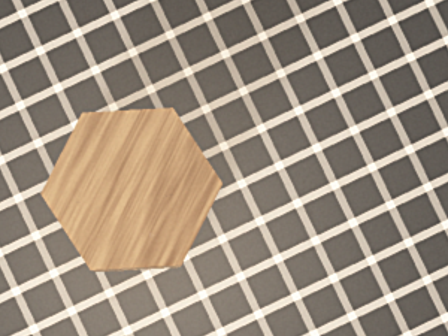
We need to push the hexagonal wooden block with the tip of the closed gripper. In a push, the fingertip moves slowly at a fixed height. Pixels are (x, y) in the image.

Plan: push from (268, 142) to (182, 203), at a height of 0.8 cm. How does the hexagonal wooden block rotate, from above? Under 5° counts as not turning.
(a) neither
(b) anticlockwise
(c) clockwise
c
